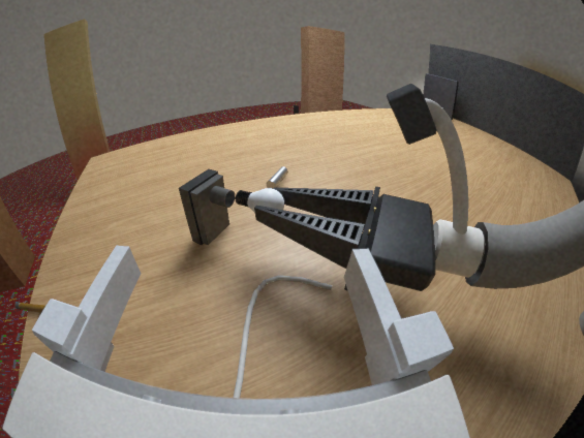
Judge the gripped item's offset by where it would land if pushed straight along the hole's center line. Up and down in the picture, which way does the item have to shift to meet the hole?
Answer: Down
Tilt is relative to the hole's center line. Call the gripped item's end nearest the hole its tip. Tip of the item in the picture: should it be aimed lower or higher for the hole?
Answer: higher
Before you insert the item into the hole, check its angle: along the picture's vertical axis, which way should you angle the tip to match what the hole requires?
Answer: Up
